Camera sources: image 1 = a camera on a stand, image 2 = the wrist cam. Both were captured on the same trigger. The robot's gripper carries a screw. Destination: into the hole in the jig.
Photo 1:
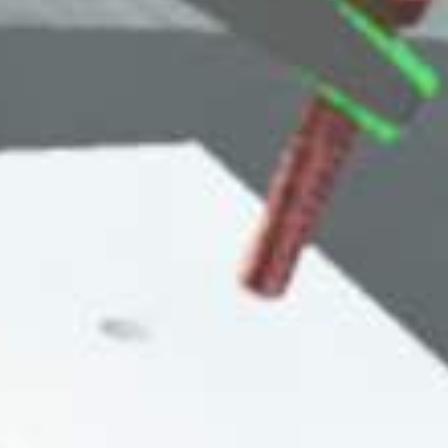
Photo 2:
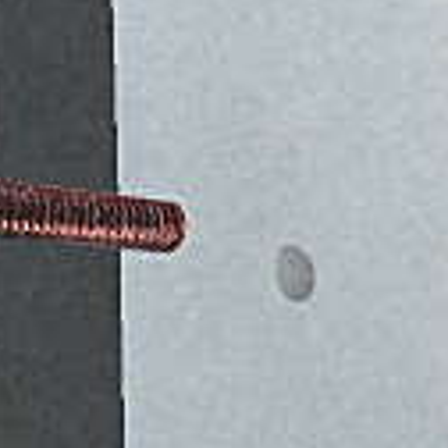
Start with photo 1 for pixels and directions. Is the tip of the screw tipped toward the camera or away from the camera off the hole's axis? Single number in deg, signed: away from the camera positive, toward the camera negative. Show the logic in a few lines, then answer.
If it were straight, the screw would be seen about 67° from end-on
It's seen about 56° from end-on
Its tail end leans 67 - 56 = 11° toward the camera, so its tip points away from the camera
=> 11
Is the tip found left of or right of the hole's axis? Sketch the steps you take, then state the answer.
Tip at (261, 285), hole at (126, 330)
Gap along the axis ≈ 6.6 mm
Pushed straight in, it lands at (248, 340)
Its miss has a component of 121.0 px right
Scale that way ≈ 9.25 px/mm
Offset = 121.0 / 9.25 = 13.1 mm
=> Right
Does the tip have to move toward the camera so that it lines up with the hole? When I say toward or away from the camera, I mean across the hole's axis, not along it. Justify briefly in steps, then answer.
Photo 1: tip at (261, 285), hole at (126, 330)
Photo 2: tip at (171, 227), hole at (294, 273)
Let g be the gap along the axis, d the offset away from photo 1's camera, and s the offset to the right in photo 1
s ≈ 13.1 mm
In photo 1 it looks 7.4 mm out along the axis: 0.91 g + 0.41 d - 0.01 s = 7.4
In photo 2 it looks -8.1 mm across the axis (down is positive): 0.62 d - 0.78 s = -8.1
Solving: g = 6.7 mm, d = 3.4 mm
=> Yes
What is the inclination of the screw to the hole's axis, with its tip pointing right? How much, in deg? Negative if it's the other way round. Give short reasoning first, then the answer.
Tip at (261, 285)
30 mm back along its center line: (357, 55)
If it were straight, that would be at (320, 21)
The difference has a component of 42.4 px right
At about 9.82 px/mm, that's 42.4 / 9.82 = 4.3 mm
Its tail end leans asin(4.3 / 30) = 8° that way, so its tip points left
=> -8
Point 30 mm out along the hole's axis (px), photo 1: (180, 70)
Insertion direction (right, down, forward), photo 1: [-0.10, 0.82, 0.56]
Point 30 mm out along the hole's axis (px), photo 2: (56, 328)
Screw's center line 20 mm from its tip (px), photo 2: (16, 209)
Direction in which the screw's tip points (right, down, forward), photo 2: [0.85, 0.19, 0.50]
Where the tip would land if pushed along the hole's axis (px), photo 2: (217, 219)
